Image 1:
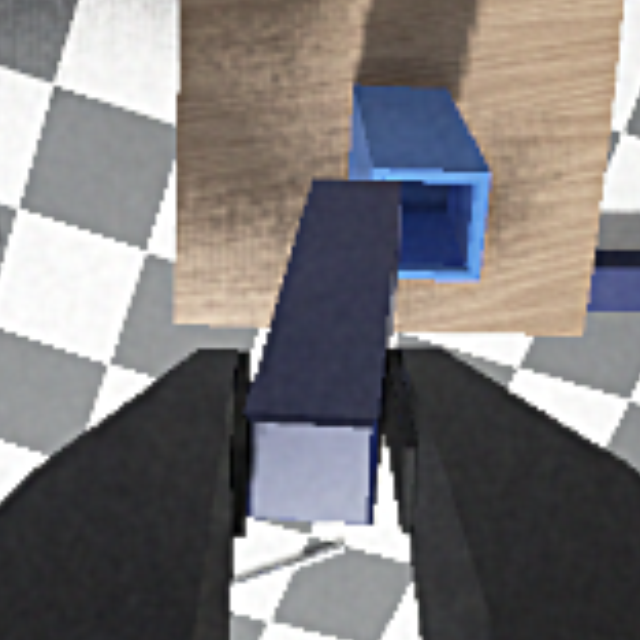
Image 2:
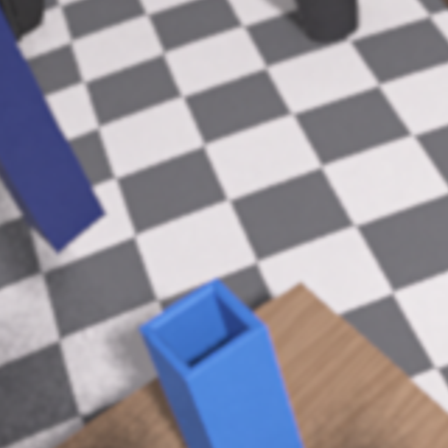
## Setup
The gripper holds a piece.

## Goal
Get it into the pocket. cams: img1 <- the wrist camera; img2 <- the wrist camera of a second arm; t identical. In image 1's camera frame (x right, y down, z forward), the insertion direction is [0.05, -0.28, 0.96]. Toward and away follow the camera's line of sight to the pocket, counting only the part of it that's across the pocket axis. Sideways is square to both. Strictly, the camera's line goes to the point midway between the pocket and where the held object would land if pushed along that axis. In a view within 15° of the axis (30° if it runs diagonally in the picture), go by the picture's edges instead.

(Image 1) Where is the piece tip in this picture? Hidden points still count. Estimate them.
[356, 219]
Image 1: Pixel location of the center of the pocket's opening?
[427, 225]
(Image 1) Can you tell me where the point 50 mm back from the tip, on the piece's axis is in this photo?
[333, 346]
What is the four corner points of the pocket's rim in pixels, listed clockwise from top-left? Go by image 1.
[386, 181], [475, 185], [467, 268], [380, 265]
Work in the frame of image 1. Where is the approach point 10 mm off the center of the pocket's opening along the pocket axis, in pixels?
[432, 241]
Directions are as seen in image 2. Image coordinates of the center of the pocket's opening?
[201, 325]
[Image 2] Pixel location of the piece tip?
[68, 221]
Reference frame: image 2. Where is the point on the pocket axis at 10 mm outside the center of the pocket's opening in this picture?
[192, 301]
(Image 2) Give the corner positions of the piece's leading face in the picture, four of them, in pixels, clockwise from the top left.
[32, 226], [76, 190], [104, 216], [59, 253]
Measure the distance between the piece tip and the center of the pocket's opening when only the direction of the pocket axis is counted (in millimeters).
44 mm
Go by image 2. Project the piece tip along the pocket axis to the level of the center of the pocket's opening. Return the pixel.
[114, 332]
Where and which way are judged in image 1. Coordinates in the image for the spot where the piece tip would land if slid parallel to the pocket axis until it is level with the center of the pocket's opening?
[345, 151]
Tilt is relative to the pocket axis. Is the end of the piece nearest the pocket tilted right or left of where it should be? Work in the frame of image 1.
right
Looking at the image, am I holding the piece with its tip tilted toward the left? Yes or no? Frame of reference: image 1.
No
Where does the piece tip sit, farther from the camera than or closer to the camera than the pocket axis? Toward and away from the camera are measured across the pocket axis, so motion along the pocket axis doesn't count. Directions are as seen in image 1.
closer
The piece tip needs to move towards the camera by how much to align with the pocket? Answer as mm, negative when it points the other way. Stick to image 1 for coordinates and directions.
-22
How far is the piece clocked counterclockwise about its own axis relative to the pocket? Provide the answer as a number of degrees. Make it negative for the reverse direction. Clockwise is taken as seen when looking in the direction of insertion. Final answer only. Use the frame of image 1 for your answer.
3
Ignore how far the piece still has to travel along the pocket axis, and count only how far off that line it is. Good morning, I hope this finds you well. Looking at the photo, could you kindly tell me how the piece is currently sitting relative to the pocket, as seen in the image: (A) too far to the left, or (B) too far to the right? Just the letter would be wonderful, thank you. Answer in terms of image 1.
A
